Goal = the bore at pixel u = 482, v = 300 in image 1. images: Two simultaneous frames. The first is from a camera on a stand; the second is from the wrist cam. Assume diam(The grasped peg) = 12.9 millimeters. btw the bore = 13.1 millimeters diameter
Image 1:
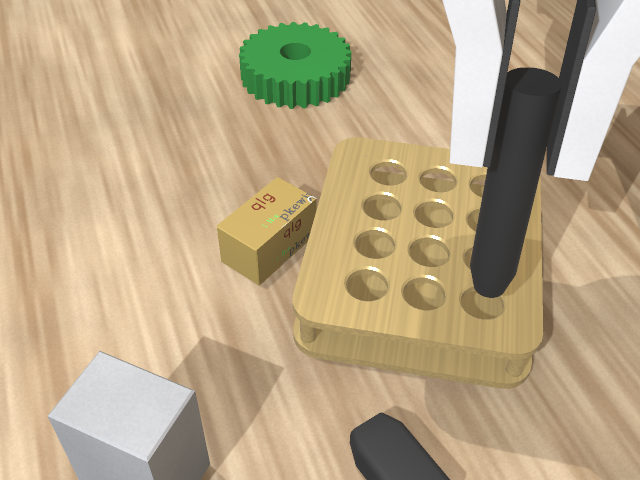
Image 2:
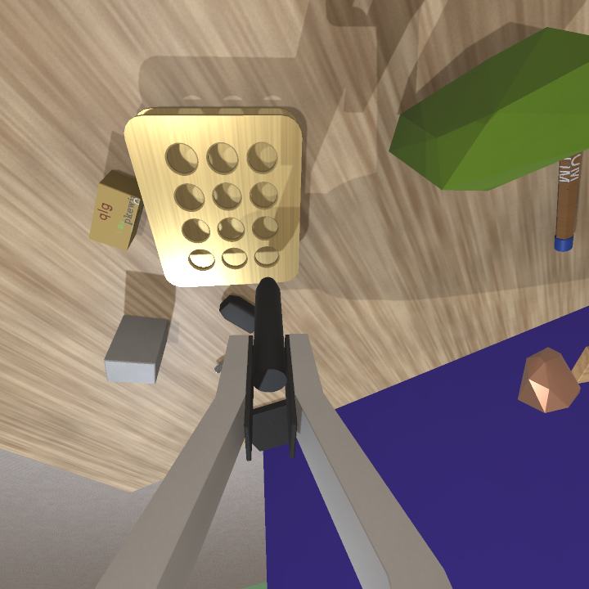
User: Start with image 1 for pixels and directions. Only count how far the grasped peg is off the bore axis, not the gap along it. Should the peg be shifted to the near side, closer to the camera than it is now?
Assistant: No
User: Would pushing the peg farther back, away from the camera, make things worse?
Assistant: No
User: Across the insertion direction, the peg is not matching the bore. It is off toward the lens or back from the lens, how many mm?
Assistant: Toward the lens, 7.2 mm.
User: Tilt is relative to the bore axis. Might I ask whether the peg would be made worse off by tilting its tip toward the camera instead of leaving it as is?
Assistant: Yes
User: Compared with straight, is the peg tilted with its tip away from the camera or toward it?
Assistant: It's tilted with its tip toward the camera.
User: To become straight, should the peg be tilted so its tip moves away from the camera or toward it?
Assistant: It should be tilted so its tip moves away from the camera.
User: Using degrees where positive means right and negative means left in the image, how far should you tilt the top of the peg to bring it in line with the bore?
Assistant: 2°
